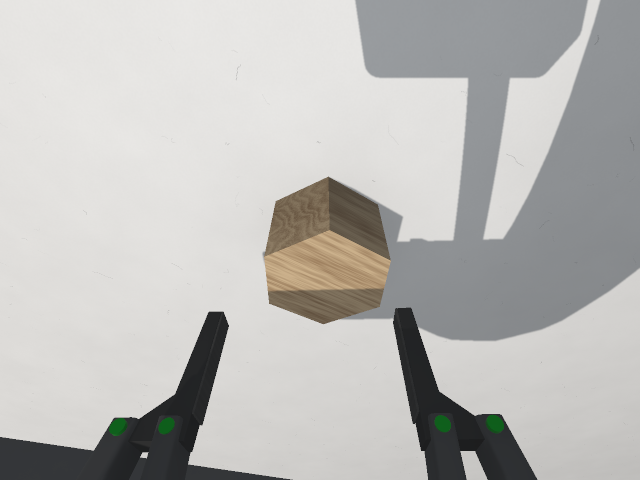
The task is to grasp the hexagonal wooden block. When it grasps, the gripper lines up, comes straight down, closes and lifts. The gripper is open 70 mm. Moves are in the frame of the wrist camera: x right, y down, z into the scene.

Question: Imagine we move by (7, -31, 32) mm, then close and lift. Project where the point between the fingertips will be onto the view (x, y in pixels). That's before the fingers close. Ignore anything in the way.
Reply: (325, 241)

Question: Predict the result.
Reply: It's held firmly, and lifts cleanly.

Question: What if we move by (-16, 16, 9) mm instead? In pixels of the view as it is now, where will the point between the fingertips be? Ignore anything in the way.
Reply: (274, 348)

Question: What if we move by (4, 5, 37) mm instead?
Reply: (319, 310)
